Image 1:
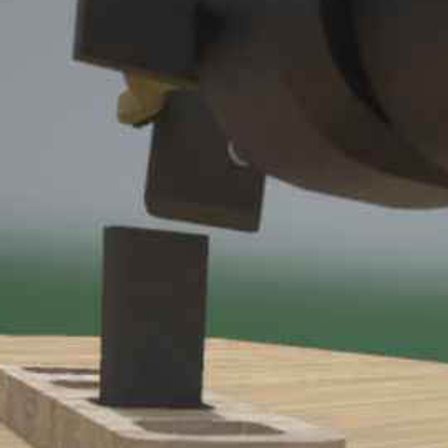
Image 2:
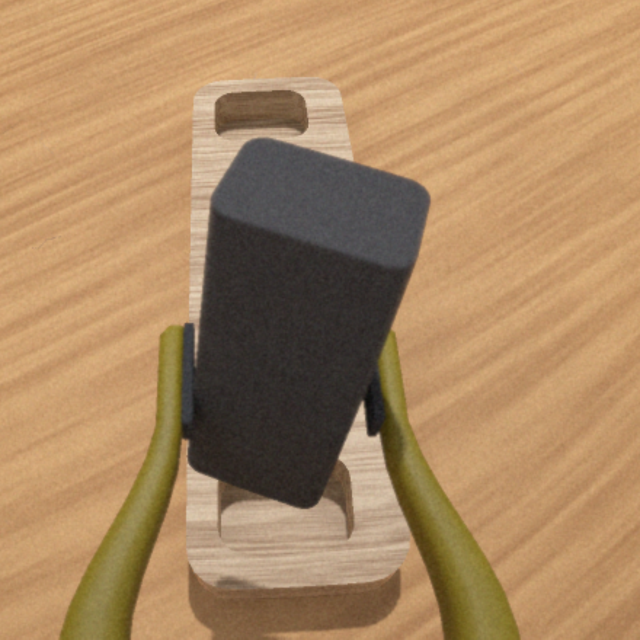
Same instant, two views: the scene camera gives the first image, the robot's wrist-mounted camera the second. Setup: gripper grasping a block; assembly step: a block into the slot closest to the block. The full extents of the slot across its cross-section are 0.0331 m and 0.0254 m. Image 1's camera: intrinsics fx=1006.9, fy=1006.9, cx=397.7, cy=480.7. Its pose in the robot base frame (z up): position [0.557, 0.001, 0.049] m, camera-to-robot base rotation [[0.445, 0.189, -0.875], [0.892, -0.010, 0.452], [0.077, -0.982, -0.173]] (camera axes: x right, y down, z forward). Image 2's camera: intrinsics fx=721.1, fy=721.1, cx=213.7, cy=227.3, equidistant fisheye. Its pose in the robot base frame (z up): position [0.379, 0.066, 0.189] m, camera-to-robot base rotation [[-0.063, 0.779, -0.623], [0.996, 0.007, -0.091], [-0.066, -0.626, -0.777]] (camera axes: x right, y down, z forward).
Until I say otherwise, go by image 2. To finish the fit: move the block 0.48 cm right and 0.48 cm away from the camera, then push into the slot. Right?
Not yet. Tilt the block's back end 7° left and 9° toward the camera, pivoting on its bottom. Twist it 21° counterclockwise, as seen from its back end. Then make that move, and slide it straight in.
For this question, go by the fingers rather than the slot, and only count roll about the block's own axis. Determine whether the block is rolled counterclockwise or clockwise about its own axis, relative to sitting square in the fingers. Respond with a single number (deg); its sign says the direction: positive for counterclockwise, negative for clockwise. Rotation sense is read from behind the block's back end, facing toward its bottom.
-21
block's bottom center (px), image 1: (203, 215)
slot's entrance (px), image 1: (208, 427)
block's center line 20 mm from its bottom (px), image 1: (214, 126)
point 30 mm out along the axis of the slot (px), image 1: (214, 298)
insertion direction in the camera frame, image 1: [-0.08, 0.98, 0.17]
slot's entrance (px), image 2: (285, 503)
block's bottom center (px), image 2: (263, 452)
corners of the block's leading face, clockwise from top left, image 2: (216, 393), (341, 436), (315, 514), (181, 466)
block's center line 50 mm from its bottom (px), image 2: (311, 257)
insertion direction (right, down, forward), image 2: [0.07, 0.63, 0.78]
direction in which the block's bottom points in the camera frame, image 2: [-0.07, 0.74, 0.67]
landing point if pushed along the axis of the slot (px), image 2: (264, 521)
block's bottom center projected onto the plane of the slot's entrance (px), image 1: (194, 430)
